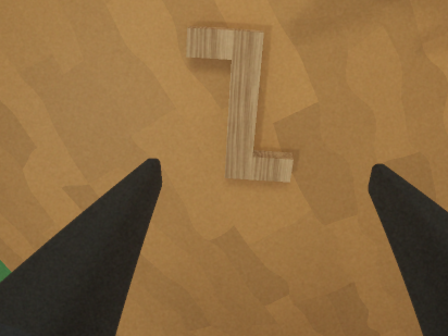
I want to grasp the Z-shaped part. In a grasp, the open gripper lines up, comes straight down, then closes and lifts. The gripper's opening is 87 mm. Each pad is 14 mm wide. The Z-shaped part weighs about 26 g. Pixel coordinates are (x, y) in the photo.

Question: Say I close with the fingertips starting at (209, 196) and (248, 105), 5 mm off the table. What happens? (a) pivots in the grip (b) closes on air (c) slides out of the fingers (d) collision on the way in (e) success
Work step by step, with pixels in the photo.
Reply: Way in: a finger hits the Z-shaped part at (255, 110).
Answer: d
